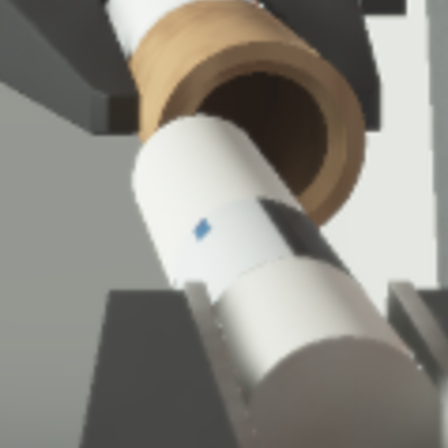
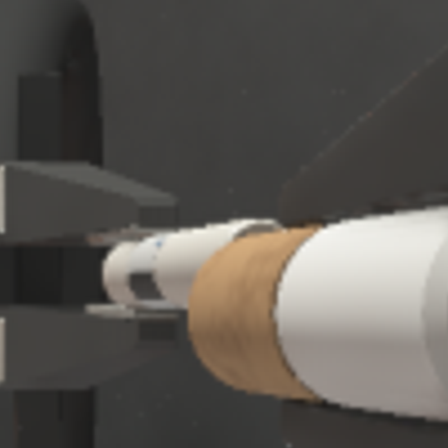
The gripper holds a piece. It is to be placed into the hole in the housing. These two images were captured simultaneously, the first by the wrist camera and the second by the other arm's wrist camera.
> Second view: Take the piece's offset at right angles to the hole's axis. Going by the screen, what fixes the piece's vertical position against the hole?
Bring it lower
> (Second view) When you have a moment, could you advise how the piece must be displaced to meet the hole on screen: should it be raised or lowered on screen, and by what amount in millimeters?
Lowered, 7.4 mm
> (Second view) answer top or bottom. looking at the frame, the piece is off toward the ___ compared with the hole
top
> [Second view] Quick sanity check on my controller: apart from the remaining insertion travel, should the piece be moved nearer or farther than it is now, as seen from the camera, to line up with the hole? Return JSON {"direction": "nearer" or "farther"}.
{"direction": "nearer"}
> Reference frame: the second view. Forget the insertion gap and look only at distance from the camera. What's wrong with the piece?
Too far from the camera.
